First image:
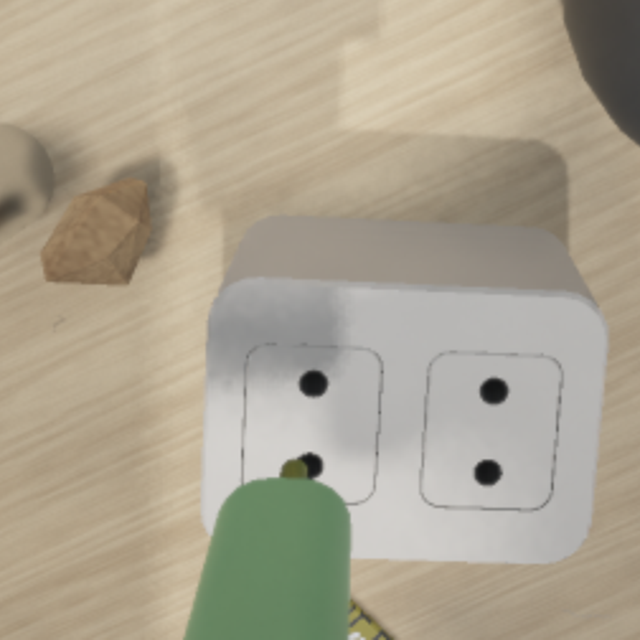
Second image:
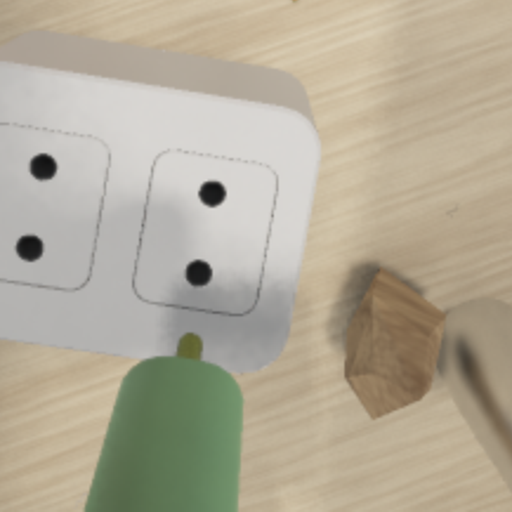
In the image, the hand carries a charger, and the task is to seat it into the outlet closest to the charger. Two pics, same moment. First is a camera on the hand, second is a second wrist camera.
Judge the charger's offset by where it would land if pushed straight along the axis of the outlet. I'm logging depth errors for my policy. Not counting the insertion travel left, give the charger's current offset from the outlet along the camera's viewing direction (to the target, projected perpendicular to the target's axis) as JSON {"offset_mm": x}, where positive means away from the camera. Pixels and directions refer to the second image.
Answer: {"offset_mm": 9}
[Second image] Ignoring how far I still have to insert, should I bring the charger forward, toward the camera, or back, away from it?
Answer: I should bring it forward.
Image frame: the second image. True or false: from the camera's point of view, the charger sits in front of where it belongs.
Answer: False
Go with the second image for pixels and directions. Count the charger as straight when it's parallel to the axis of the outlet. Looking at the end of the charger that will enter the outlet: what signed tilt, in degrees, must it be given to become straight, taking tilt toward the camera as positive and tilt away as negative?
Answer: -4°
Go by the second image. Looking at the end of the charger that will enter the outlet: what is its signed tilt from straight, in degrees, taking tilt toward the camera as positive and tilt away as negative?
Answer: 4°
